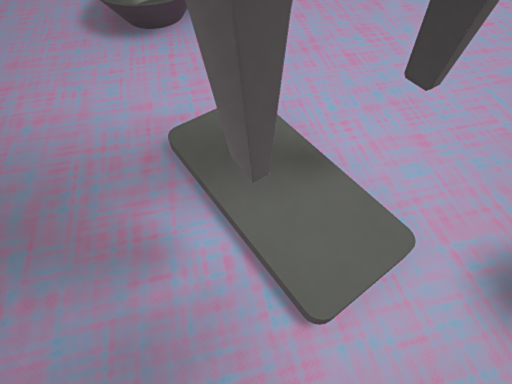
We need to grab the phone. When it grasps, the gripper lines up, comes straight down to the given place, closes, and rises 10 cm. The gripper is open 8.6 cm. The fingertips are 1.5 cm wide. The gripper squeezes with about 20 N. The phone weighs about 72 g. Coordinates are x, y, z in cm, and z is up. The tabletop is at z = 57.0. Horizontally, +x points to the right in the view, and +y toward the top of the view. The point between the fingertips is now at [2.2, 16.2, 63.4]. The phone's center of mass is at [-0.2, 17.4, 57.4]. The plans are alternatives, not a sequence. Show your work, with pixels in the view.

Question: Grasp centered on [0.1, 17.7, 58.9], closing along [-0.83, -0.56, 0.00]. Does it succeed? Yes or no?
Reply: Open fingertips: [215, 200] and [341, 133]
Their height above the table: 1.9 cm
Way in: clear.
Between the pads: nothing. They close 1.0 cm short of it.
Answer: No

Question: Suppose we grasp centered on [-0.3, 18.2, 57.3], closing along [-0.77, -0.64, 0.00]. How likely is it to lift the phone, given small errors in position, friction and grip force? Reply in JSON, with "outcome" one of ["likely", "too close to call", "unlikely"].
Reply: Open fingertips: [216, 214] and [323, 142]
Their height above the table: 0.3 cm
Way in: clear.
The fingers overlap it by 0.6 cm from their tips.
Width at the pads: 7.0 cm
Once gripped, the pads press on it head-on.
Weight: about 72 g
Center of mass: [276, 184], 0.7 cm horizontally from the middle of where it's gripped
The pads can hold that.
Answer: {"outcome": "likely"}

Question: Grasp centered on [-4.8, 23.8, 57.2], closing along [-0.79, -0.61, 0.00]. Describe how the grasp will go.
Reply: Open fingertips: [152, 140] and [256, 90]
Their height above the table: 0.2 cm
Way in: clear.
The fingers overlap it by 0.6 cm from their tips.
They only catch its edge, so the first finger pushes it aside.
Answer: A finger catches its edge, and pushes it aside.

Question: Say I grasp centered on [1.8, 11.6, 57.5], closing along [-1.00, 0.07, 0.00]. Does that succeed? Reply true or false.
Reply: Open fingertips: [234, 275] and [417, 288]
Their height above the table: 0.5 cm
Way in: clear.
The fingers overlap it by 0.4 cm from their tips.
They meet a corner or a slope.
That's too steep for friction to hold.
Answer: false

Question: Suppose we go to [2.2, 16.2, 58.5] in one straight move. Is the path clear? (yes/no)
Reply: Path of the gripper's tip: [345, 119] to [323, 190]
Height above the table: 6.4 cm to 1.5 cm
Nothing is in the way.
Answer: yes

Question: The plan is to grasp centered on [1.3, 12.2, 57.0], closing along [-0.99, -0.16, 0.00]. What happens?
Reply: Open fingertips: [223, 286] and [391, 260]
Their height above the table: 0.0 cm
Way in: a finger hits the phone at [393, 243].
Answer: A finger hits the phone on the way in.
